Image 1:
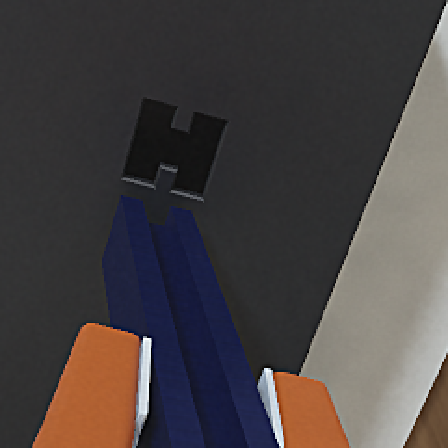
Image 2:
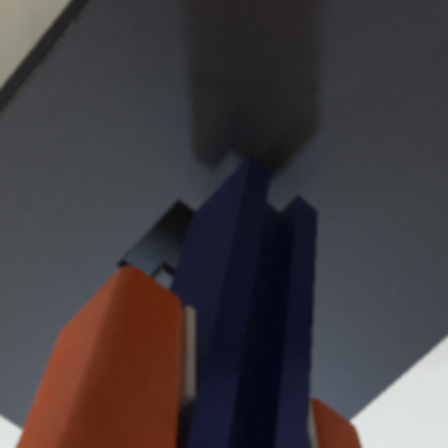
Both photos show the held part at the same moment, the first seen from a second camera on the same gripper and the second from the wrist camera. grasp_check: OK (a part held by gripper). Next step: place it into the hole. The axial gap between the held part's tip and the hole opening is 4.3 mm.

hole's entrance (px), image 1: x=174, y=150
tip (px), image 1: x=146, y=233
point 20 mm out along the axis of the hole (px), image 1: x=174, y=188
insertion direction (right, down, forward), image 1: [0.01, -0.39, 0.92]
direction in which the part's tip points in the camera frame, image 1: [-0.12, -0.42, 0.90]
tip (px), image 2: x=255, y=210
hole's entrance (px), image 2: x=185, y=259
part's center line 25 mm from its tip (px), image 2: x=241, y=284
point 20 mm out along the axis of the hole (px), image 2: x=182, y=330
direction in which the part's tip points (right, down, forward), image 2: [0.14, -0.36, 0.92]
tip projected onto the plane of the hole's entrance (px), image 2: x=254, y=197
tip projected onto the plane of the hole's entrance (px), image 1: x=146, y=224

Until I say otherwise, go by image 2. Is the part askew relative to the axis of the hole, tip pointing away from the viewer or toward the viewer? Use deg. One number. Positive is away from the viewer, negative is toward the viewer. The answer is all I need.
5

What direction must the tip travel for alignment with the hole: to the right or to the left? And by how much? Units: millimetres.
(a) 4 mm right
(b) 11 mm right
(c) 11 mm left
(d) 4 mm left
c

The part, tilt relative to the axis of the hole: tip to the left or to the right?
right

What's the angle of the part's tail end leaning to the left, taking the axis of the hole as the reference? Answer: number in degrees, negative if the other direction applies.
6

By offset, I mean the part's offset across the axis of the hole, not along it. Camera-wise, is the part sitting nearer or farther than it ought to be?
nearer

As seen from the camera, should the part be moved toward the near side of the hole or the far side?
far
